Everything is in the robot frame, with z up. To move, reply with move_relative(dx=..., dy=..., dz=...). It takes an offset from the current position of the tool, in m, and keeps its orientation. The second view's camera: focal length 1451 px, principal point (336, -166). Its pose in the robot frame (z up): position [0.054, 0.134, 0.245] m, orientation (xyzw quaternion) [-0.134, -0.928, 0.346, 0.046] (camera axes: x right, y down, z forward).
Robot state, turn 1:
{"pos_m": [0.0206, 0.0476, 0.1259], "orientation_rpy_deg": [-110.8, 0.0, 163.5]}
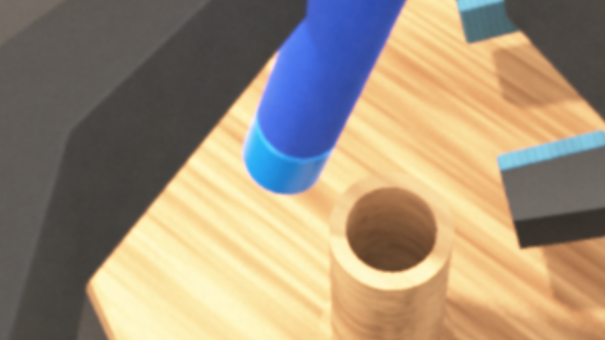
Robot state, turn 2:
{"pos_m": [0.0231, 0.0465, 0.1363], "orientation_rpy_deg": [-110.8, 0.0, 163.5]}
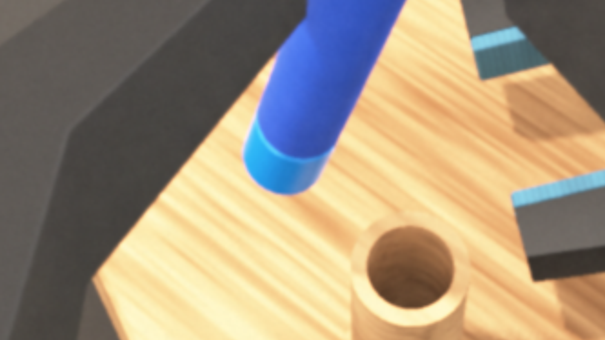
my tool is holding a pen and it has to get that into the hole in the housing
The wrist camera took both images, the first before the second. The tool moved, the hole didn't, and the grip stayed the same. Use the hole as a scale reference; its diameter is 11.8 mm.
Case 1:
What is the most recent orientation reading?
[-110.8, 0.0, 163.5]
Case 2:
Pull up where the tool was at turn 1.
[0.0206, 0.0476, 0.1259]
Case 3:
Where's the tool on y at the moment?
0.0465
